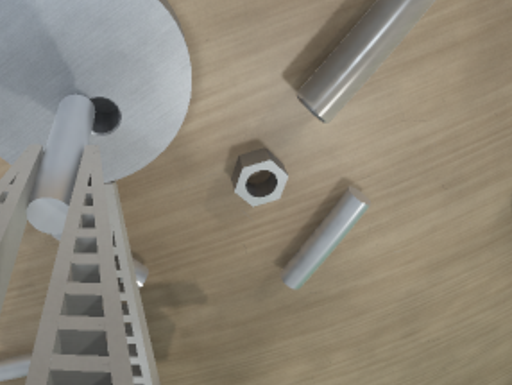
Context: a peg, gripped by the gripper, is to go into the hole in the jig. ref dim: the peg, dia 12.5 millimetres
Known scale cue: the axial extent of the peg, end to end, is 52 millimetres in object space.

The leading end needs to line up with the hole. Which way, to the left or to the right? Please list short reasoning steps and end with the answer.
Leading end at (76, 110), hole at (99, 116)
Gap along the axis ≈ 0.8 mm
Pushed straight in, it lands at (77, 109)
Its miss has a component of 23.7 px to the left
Scale that way ≈ 2.96 px/mm
Offset = 23.7 / 2.96 = 8.0 mm
Final answer: Right
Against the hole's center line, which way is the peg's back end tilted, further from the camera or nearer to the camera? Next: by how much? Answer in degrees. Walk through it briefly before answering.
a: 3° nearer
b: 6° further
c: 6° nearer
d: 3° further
Leading end at (76, 110)
50 mm back along its center line: (51, 210)
If it were straight, that would be at (51, 194)
The difference has a component of 16.7 px further from the camera
At about 3.18 px/mm, that's 16.7 / 3.18 = 5.3 mm
Its back end leans asin(5.3 / 50) = 6° that way, so its leading end points nearer to the camera
Final answer: b
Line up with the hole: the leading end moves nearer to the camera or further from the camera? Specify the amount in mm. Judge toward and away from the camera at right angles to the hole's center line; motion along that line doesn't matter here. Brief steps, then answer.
Leading end at (76, 110), hole at (99, 116)
Gap along the axis ≈ 0.8 mm
Pushed straight in, it lands at (77, 109)
Its miss has a component of 1.0 px nearer to the camera
Scale that way ≈ 2.68 px/mm
Offset = 1.0 / 2.68 = 0.4 mm
Final answer: Further, 0.4 mm
